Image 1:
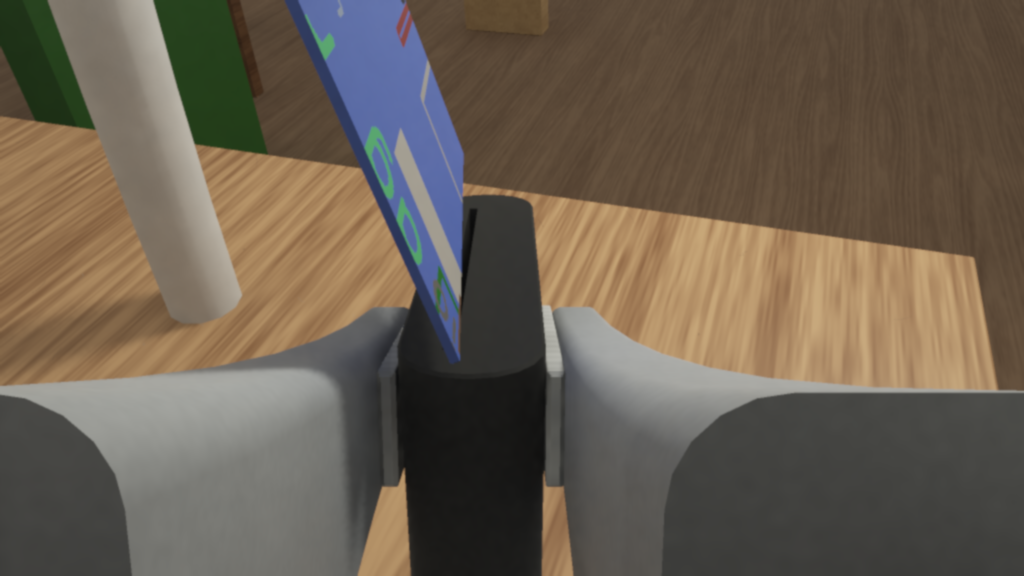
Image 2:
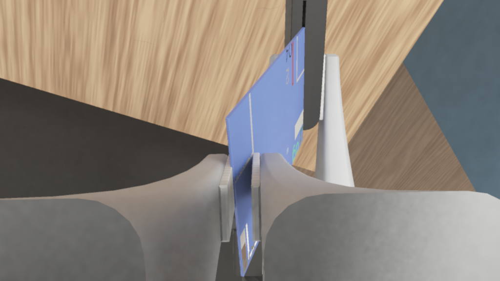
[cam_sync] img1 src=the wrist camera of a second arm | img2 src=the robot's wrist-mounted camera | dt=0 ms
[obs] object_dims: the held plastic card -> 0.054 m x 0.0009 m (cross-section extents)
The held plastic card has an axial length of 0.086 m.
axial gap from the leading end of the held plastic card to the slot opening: 7 mm

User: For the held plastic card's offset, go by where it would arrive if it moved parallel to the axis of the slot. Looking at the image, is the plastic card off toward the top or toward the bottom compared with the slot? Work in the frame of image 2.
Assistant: It's off toward the bottom of the image.

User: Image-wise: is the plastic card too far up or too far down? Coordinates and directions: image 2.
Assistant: Too far down

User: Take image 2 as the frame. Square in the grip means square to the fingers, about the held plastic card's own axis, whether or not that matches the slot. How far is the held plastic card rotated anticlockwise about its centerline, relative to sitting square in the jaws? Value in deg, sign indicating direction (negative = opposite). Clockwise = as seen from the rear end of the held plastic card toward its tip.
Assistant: +1
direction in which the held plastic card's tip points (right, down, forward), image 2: [0.32, -0.49, 0.81]
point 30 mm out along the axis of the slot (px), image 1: (458,28)

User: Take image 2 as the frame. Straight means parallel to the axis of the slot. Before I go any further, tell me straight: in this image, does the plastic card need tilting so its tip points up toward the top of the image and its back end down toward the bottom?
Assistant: No

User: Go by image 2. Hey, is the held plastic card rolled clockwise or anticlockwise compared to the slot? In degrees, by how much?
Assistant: anticlockwise, 1°
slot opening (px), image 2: (301,63)
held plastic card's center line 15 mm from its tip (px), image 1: (412,118)
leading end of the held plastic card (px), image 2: (302,87)
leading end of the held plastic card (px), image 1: (459,233)

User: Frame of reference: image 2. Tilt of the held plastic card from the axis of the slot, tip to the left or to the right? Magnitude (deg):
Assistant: right, 18°
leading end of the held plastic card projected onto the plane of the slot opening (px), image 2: (301,84)
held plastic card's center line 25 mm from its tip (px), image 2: (289,111)
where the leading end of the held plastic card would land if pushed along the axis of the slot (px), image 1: (460,287)
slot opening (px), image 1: (464,262)
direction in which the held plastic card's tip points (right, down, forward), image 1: [0.31, 0.82, 0.49]

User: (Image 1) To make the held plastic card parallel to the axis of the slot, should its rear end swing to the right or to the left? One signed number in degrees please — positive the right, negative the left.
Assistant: +19

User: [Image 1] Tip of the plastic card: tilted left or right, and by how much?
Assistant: Right by 19°
